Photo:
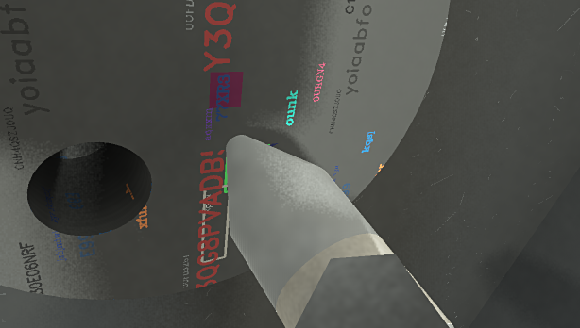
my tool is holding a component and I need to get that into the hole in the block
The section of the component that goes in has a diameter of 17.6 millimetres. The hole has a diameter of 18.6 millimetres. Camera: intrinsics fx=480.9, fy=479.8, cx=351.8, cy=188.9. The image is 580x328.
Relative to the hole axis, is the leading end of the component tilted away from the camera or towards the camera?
towards
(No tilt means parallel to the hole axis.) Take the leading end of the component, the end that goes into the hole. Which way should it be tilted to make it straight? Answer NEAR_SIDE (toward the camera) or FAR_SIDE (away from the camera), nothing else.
FAR_SIDE
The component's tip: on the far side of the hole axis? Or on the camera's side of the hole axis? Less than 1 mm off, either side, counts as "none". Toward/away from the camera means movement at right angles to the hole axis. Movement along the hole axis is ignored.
none
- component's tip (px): [237, 145]
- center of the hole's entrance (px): [93, 191]
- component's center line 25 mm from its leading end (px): [312, 250]
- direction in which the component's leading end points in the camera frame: [-0.56, -0.66, 0.50]
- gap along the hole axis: 7.3 mm
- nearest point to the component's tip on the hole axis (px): [103, 216]
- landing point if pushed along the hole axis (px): [222, 125]
